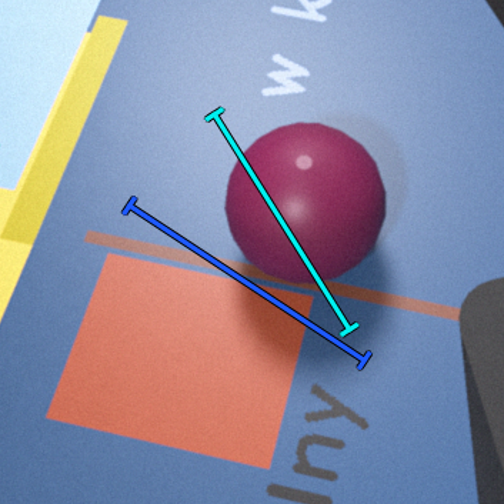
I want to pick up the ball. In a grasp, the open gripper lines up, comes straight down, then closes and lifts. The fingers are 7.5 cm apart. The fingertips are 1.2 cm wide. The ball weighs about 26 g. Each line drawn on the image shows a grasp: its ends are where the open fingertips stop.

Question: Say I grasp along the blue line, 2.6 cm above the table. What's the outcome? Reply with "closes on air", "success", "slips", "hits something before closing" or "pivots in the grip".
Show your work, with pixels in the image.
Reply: Open fingertips: [129, 205] and [364, 360]
Way in: clear.
Between the pads: nothing. They close 0.2 cm to the side of it.
Answer: closes on air
